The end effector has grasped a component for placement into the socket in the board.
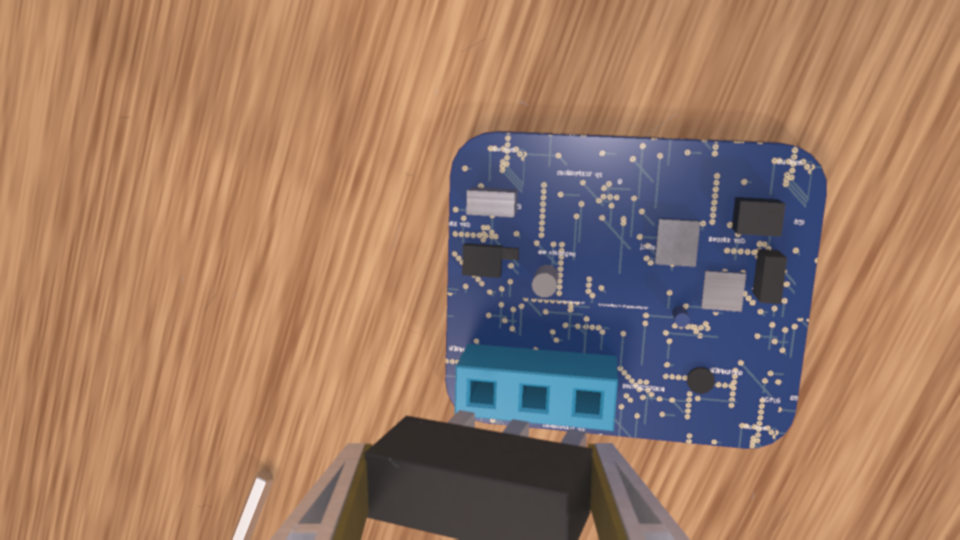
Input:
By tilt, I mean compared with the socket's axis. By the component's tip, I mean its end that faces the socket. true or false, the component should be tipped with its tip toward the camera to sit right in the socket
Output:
false
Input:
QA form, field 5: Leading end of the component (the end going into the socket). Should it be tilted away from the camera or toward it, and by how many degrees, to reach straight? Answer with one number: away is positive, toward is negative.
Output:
4°
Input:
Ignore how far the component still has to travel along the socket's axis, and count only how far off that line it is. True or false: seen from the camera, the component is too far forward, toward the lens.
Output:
False
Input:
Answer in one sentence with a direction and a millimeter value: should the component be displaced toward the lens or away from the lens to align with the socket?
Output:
It should be displaced 0.6 mm toward the lens.
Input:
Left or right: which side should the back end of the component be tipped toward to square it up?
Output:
Right
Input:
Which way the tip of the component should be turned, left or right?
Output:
It should be turned to the left.
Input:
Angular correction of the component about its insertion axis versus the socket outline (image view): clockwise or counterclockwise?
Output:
clockwise
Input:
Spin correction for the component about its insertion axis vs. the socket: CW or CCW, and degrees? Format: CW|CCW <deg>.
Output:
CW 2
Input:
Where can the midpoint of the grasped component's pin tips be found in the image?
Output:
(520, 428)
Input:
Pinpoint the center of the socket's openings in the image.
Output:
(533, 398)
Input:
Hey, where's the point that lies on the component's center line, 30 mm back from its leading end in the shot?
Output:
(463, 503)
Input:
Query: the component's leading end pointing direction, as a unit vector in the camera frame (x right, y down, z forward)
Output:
[0.37, -0.24, 0.90]
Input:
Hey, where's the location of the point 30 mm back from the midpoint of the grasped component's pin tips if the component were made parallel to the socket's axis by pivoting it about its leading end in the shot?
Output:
(501, 505)
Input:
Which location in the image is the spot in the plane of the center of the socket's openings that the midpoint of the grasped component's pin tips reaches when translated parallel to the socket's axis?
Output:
(527, 399)
